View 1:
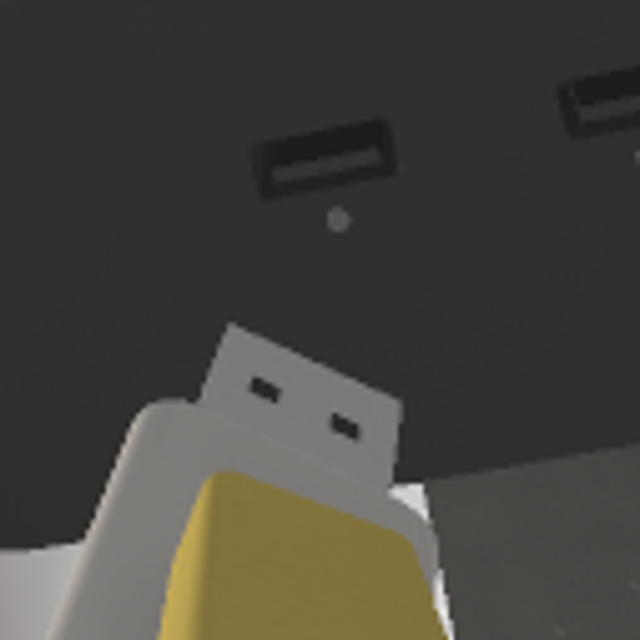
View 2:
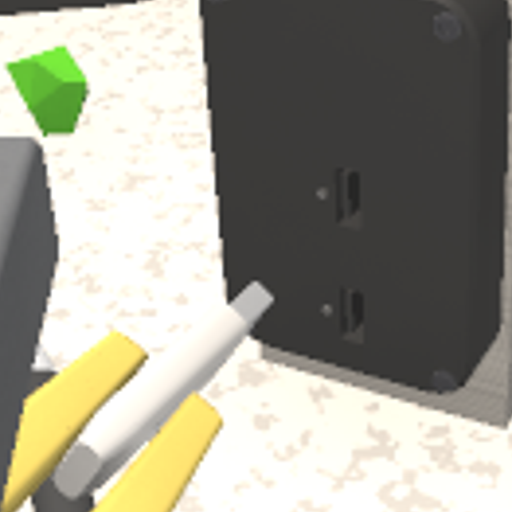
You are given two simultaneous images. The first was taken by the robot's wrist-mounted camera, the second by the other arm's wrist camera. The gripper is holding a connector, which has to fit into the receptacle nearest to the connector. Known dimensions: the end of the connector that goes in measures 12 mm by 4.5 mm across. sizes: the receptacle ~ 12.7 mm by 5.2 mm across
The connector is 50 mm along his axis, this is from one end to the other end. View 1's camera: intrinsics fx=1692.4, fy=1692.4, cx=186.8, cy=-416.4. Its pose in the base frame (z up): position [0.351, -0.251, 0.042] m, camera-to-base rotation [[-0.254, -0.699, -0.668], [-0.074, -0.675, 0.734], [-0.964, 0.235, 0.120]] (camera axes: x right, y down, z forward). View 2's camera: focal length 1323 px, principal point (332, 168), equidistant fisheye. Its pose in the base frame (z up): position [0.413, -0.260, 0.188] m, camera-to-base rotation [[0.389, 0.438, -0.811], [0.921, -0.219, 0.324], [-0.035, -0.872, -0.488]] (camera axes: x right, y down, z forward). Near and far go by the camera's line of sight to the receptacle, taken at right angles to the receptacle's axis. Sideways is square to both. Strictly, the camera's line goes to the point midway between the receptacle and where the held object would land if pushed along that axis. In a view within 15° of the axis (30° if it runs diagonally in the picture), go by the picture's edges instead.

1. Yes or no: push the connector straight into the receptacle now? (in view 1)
No. Tilt the connector's back end 5° right, pivoting on its leading end. Turn it 34° counterclockwise, as seen from its back end. Shift the connector 1.2 mm farther from the camera. Then guide it straight in.
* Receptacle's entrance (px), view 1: (323, 159)
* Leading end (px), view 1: (303, 390)
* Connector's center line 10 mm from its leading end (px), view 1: (282, 481)
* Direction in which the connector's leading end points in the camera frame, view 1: [0.19, -0.07, 0.98]
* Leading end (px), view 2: (248, 309)
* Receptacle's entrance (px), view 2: (347, 199)
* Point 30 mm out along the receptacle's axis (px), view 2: (269, 279)
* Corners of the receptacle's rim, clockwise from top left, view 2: (334, 167), (359, 172), (361, 230), (336, 224)
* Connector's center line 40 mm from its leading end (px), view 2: (115, 435)
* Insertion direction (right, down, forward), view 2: [0.46, -0.45, 0.77]
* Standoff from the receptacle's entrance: 39.3 mm
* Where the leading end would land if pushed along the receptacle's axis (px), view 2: (353, 200)
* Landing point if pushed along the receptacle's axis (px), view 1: (320, 146)
